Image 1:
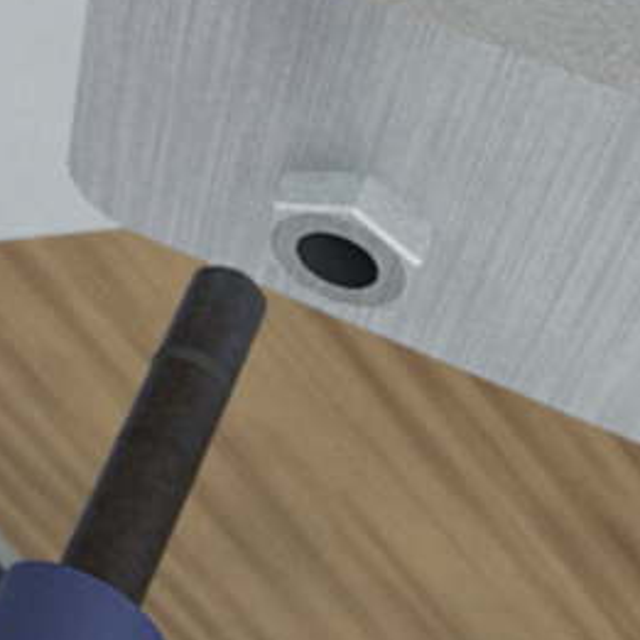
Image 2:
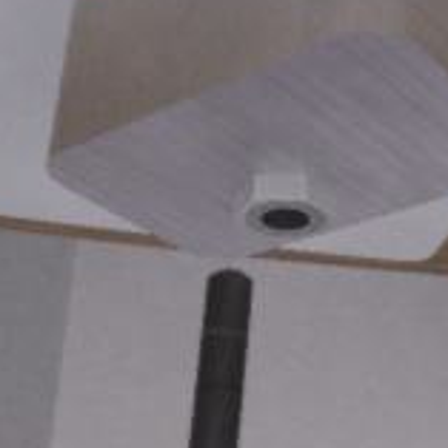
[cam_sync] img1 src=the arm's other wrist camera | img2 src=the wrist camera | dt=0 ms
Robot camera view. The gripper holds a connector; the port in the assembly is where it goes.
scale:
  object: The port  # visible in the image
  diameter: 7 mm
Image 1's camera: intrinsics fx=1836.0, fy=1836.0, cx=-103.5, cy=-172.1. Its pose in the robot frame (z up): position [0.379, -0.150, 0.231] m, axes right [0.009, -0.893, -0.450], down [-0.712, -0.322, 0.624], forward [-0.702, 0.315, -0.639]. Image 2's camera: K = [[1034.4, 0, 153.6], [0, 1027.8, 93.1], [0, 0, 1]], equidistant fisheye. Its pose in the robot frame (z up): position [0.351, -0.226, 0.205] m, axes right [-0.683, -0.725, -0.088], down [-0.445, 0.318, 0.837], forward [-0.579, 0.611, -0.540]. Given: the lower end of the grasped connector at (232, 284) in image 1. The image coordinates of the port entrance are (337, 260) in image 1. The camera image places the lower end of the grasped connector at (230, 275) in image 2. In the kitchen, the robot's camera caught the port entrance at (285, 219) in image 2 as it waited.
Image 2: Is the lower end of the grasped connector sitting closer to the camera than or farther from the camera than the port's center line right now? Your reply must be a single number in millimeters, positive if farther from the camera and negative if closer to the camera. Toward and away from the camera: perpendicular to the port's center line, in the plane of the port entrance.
1.7
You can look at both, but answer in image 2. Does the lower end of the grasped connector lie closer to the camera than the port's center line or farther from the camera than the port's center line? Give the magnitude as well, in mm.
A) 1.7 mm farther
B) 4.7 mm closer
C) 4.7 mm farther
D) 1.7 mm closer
A
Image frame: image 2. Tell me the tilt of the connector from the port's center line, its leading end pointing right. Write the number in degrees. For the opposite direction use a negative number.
2
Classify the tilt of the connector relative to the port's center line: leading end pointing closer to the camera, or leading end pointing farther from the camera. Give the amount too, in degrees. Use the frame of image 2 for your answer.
Farther, 1 deg
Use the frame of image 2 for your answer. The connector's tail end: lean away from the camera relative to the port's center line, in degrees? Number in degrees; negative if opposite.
-1
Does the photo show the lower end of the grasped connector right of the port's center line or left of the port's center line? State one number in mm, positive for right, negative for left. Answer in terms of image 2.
-7.2
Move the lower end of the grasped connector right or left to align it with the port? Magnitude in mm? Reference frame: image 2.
Right, 7.2 mm
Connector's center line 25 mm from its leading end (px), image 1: (112, 555)
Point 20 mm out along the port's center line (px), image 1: (258, 467)
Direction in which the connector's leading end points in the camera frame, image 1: [0.46, -0.59, 0.66]
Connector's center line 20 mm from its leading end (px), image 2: (216, 413)
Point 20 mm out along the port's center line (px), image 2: (280, 354)
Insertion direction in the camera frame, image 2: [0.09, -0.84, 0.54]
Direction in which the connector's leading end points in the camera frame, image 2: [0.12, -0.82, 0.56]
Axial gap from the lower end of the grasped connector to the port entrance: 8.1 mm
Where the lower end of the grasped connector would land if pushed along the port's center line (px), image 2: (233, 222)
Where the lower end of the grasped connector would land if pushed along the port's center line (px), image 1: (266, 206)
